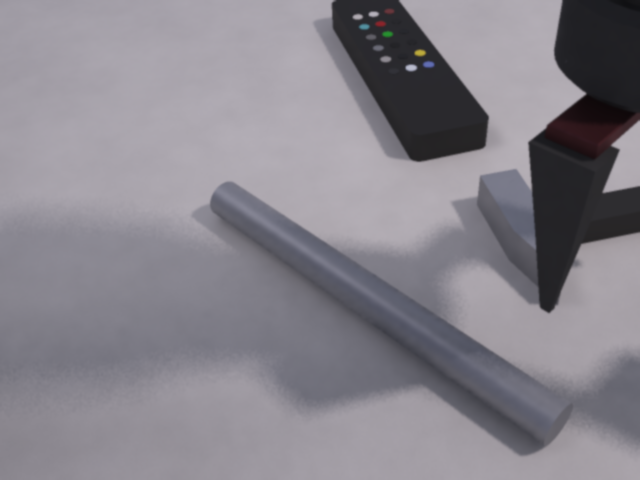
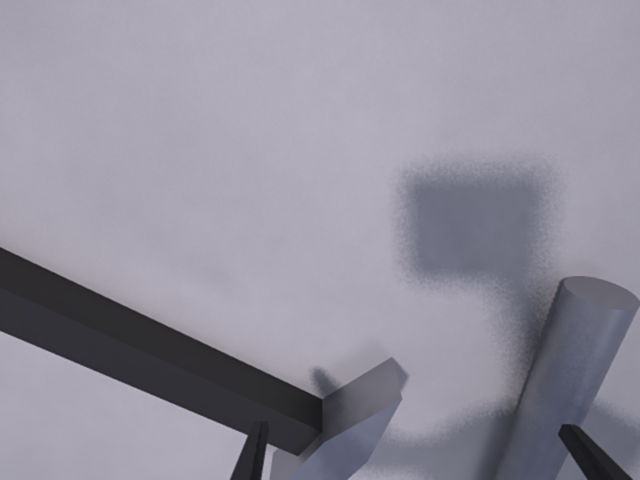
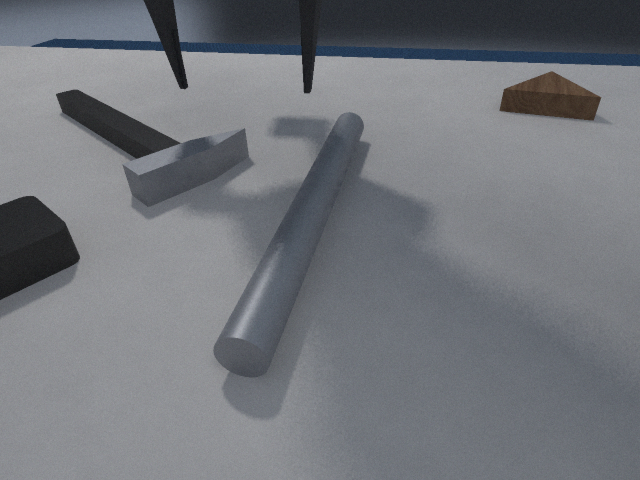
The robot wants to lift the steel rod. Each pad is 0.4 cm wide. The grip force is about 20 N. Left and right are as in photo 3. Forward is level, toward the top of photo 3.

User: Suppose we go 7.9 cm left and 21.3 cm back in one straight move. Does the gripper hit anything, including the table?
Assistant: No
